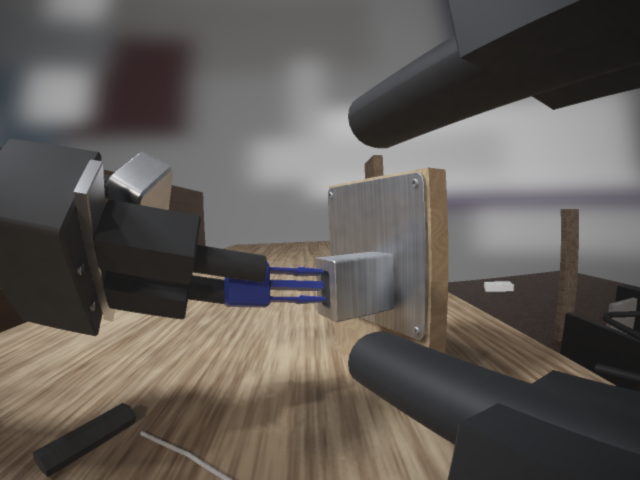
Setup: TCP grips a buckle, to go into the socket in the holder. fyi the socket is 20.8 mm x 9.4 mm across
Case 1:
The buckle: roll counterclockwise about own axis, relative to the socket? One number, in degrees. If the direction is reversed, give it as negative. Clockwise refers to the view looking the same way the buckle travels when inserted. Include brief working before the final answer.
Across its tip, its midline runs from [320, 270] to [322, 301]
Matched to the socket, that would run from [322, 270] to [320, 301]
So it's rolled about 23° counterclockwise
Answer: 23
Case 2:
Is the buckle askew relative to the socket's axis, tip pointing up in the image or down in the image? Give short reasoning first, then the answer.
Tip at [321, 286]
50 mm back along its center line: [229, 283]
If it were straight, that would be at [231, 298]
The difference has a component of 15.7 px up in the image
At about 2.02 px/mm, that's 15.7 / 2.02 = 7.8 mm
Its rear end leans asin(7.8 / 50) = 9° that way, so its tip points down in the image
Answer: down
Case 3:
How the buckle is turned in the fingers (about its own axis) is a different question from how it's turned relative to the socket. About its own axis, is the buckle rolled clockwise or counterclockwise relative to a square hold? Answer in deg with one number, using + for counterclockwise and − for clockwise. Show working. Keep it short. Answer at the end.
Across its tip, its midline runs from [320, 270] to [322, 301]
Square in the fingers, that would run from [318, 272] to [324, 300]
So it's rolled about 18° clockwise
Answer: -18
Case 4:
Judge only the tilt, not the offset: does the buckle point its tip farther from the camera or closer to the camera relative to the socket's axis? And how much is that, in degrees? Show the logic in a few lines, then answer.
If it were straight, the buckle would be seen about 63° from end-on
It's seen about 67° from end-on
Its rear end leans 67 - 63 = 4° farther from the camera, so its tip points closer to the camera
Answer: closer, 4°
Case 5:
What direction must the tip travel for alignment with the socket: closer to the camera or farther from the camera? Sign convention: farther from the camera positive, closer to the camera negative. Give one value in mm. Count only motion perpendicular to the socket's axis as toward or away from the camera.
-0.9
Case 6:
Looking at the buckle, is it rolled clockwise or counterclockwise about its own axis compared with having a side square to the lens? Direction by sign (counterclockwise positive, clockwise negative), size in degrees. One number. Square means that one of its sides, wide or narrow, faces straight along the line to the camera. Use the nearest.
14
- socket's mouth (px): [325, 289]
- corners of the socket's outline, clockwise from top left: [320, 269], [329, 271], [330, 309], [322, 305]
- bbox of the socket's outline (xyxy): [320, 269, 330, 309]
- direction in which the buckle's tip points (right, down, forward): [0.92, 0.07, 0.39]
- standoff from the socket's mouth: 1.6 mm
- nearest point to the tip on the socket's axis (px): [322, 289]
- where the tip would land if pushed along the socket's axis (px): [324, 285]
